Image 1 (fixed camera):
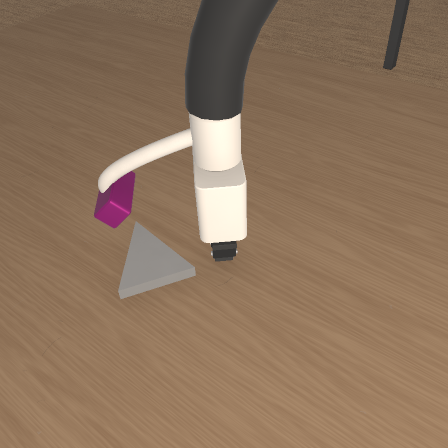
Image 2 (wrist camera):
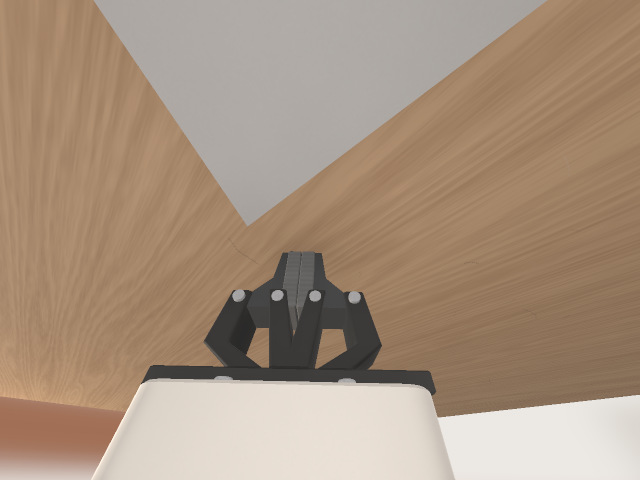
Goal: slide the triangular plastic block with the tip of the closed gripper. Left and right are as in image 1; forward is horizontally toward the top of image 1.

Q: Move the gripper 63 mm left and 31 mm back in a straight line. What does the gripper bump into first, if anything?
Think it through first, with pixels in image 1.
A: Path of the gripper's tip: (223, 254) to (160, 278)
Height above the table: 7 mm to 7 mm
After 22 mm, a finger hits the triangular plastic block at (194, 267).
Answer: The triangular plastic block
